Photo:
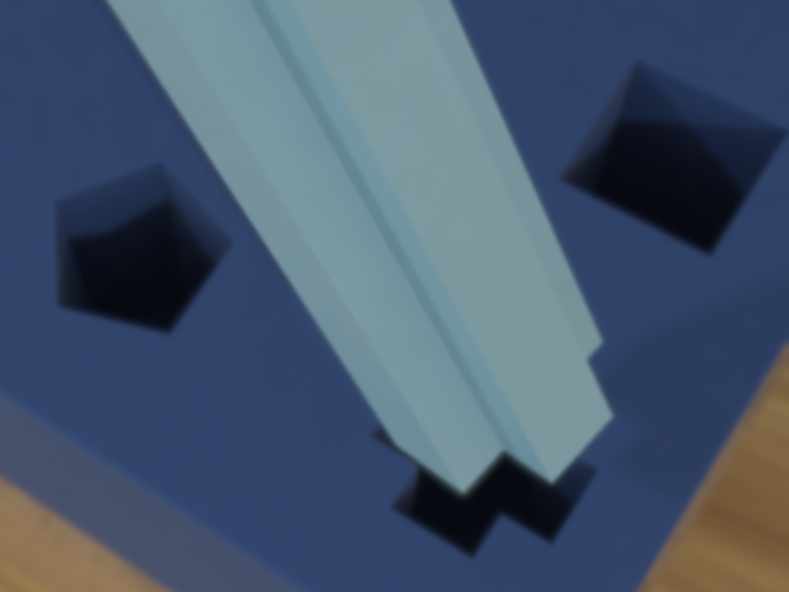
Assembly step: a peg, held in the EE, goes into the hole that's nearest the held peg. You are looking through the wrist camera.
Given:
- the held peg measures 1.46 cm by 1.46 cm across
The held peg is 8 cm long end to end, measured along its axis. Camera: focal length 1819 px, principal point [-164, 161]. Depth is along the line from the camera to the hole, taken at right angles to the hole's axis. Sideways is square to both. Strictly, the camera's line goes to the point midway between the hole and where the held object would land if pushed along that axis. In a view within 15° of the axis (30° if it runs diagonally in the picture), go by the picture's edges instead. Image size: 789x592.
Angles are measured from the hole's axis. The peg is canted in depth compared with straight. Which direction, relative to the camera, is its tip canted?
Toward the camera

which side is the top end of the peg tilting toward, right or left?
left

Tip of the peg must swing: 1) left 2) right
1

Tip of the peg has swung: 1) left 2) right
2

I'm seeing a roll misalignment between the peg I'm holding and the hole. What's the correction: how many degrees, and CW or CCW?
10.2° CCW

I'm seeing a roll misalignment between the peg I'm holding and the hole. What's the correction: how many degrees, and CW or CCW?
10.2° CCW

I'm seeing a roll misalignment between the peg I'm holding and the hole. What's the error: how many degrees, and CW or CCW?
10.2° CW
